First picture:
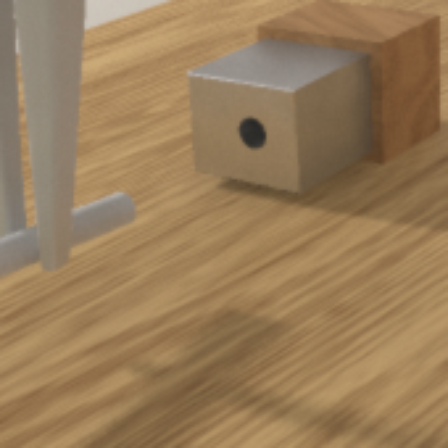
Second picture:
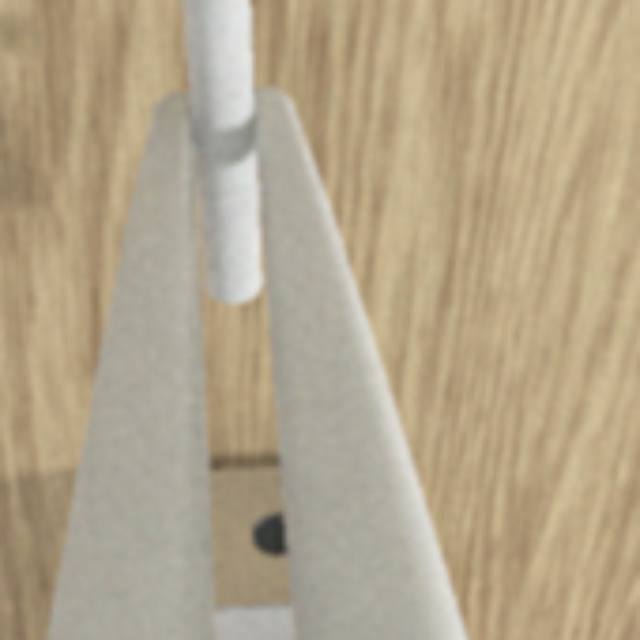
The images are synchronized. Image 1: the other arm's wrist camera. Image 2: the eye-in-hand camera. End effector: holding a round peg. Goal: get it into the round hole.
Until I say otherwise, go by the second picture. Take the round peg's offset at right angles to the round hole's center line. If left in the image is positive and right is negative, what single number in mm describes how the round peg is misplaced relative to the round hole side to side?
+4.4 mm

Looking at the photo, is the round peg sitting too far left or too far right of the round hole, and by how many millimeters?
Too far left, 4.4 mm

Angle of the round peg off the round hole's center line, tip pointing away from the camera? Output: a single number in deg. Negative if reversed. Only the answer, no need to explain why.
5

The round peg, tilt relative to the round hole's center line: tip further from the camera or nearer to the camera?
Further
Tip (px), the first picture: [123, 208]
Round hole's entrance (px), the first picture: [252, 133]
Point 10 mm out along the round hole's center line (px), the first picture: [225, 147]
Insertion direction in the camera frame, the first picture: [0.59, -0.38, 0.71]
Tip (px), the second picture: [233, 282]
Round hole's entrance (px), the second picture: [278, 534]
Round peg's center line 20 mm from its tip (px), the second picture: [225, 159]
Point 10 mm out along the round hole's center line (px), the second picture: [276, 487]
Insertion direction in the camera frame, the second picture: [-0.05, 0.78, 0.62]
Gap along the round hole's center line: 48.5 mm
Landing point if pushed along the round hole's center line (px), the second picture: [245, 541]
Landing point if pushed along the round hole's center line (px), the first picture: [268, 132]

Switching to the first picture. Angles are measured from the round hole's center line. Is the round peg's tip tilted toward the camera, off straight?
No.

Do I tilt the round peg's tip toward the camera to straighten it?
Yes.
